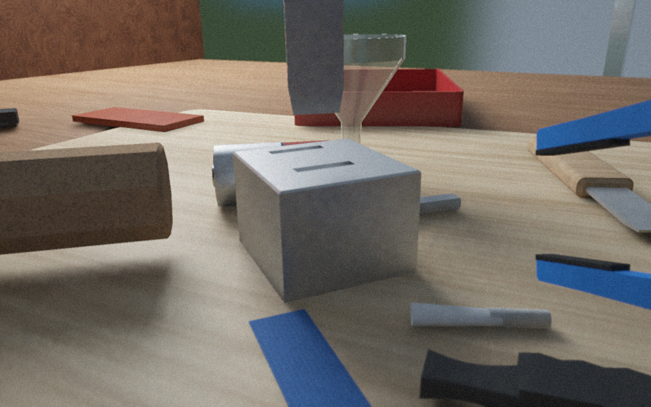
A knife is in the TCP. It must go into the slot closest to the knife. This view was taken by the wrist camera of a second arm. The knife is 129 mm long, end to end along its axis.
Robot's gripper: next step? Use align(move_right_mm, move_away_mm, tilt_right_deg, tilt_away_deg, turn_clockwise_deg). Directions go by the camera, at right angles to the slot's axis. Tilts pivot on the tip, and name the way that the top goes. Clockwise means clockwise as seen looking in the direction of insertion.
align(2.0, -4.4, 0, 1, -16)

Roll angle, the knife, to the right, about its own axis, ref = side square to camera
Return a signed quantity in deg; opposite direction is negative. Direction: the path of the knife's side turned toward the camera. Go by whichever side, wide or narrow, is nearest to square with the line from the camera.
7

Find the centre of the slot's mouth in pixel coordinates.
x=324, y=166

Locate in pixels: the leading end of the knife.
x=316, y=113

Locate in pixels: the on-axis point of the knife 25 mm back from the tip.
x=314, y=26

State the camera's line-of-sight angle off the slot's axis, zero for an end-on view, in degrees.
74°

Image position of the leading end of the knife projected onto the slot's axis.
x=323, y=116
